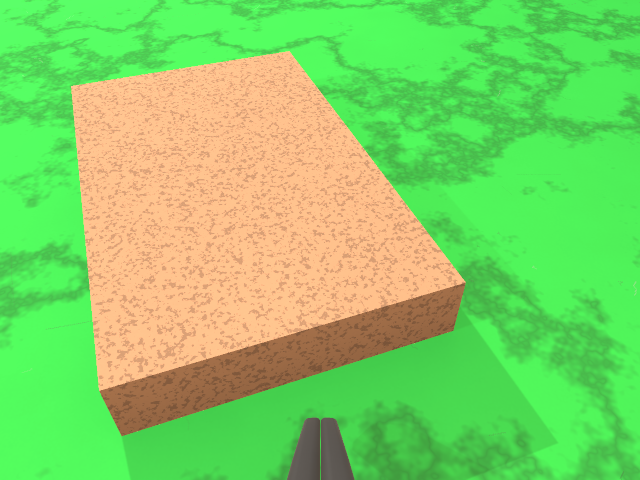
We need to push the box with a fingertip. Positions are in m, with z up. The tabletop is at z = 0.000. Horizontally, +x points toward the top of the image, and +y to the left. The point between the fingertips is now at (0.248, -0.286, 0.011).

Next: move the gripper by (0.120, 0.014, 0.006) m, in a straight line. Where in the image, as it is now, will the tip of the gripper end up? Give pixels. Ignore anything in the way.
(283, 135)

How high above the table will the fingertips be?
0.017 m

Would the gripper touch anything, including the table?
Yes.

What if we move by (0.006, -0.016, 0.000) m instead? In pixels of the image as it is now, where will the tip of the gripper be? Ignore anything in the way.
(386, 406)

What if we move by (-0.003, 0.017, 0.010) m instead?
(244, 419)

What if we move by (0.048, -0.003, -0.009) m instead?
(330, 302)
